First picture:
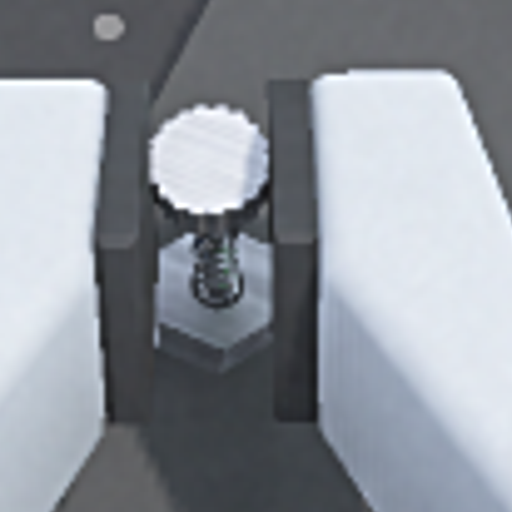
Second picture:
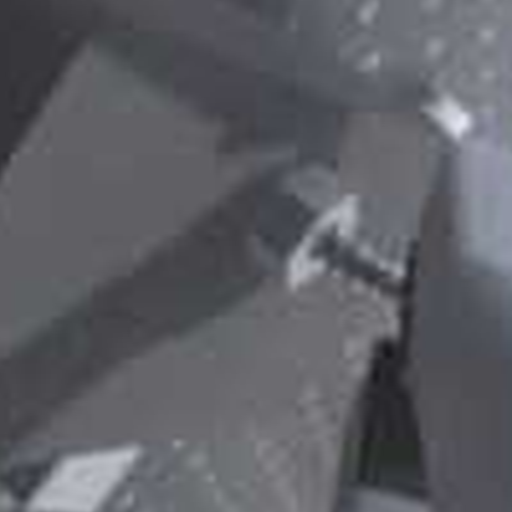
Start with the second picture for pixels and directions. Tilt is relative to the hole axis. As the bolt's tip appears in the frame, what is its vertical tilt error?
Tip tilted down
